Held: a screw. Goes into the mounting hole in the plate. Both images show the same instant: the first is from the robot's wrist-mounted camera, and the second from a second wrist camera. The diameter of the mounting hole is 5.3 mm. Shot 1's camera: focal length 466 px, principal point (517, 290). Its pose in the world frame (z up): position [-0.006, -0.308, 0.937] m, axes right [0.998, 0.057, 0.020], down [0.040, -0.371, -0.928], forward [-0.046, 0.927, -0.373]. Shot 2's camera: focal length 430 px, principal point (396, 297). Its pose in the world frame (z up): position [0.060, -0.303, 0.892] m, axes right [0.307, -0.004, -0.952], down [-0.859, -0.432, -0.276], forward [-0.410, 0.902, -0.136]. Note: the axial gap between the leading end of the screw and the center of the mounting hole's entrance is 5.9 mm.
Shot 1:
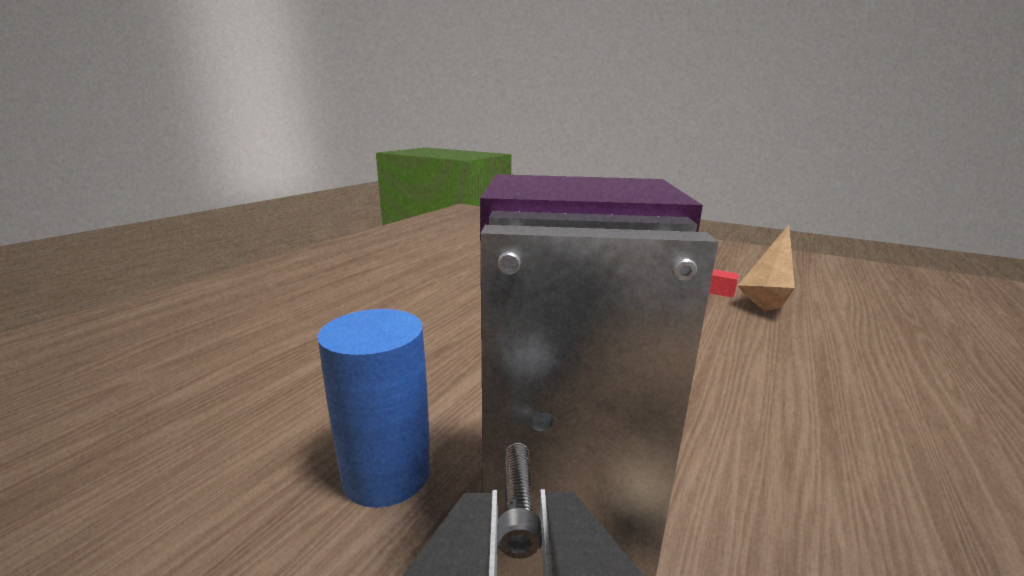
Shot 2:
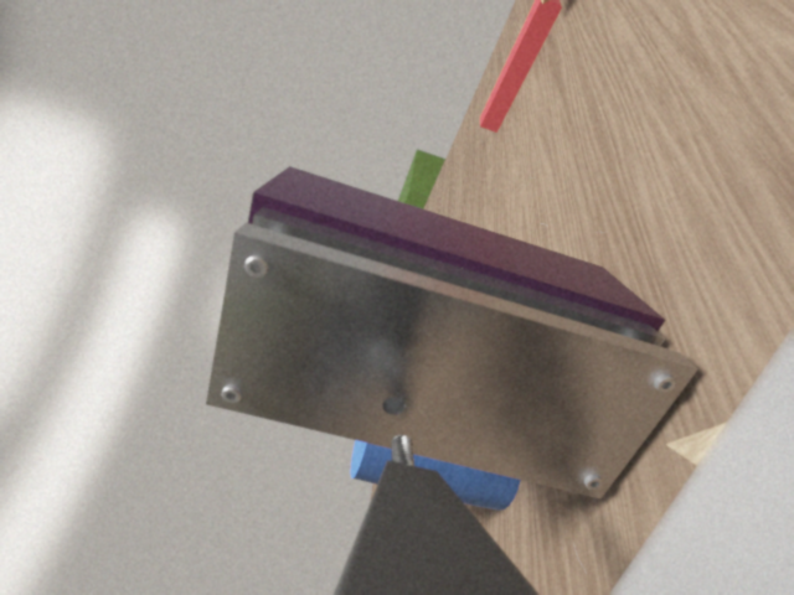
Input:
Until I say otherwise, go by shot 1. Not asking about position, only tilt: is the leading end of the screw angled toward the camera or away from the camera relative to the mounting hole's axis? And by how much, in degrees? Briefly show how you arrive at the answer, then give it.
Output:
If it were straight, the screw would be seen about 41° from end-on
It's seen about 40° from end-on
Its rear end leans 41 - 40 = 1° toward the camera, so its leading end points away from the camera
=> 1 degree away
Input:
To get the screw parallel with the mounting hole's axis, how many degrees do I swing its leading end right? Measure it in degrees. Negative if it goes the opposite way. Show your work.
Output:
Leading end at (517, 451)
20 mm back along its center line: (519, 530)
If it were straight, that would be at (510, 531)
The difference has a component of 8.6 px right
At about 5.76 px/mm, that's 8.6 / 5.76 = 1.5 mm
Its rear end leans asin(1.5 / 20) = 4° that way, so its leading end points left
=> 4
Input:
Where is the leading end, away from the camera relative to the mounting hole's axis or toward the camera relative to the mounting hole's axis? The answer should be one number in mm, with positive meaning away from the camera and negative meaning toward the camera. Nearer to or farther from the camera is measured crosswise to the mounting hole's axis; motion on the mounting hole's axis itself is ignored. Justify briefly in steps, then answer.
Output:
Shot 1: leading end at (517, 451), mounting hole at (541, 421)
Shot 2: leading end at (402, 442), mounting hole at (393, 406)
Let g be the gap along the axis, d the offset away from shot 1's camera, and s the offset to the right in shot 1
s ≈ -4.9 mm
In shot 1 it looks 6.4 mm out along the axis: 0.61 g + 0.79 d + 0.03 s = 6.4
In shot 2 it looks 2.0 mm across the axis (right is positive): 0.95 d + 0.31 s = 2.0
Solving: g = 5.9 mm, d = 3.7 mm
=> 3.7
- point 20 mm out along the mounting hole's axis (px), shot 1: (540, 490)
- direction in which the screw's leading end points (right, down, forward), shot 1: [-0.02, -0.36, 0.93]
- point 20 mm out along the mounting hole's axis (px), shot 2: (393, 473)
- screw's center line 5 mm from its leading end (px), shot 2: (402, 458)
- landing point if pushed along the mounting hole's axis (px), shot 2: (401, 425)
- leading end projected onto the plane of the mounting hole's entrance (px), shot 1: (518, 433)
